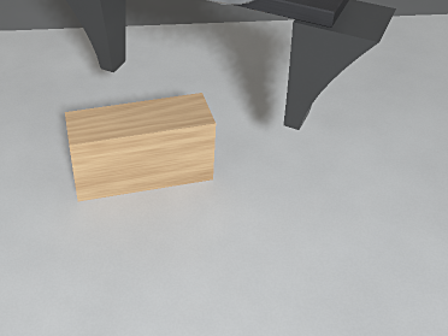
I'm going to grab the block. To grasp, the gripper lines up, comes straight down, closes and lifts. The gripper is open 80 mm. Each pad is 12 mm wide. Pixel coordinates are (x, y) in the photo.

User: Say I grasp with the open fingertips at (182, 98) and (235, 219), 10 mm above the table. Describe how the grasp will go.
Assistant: It's held firmly, and lifts cleanly.
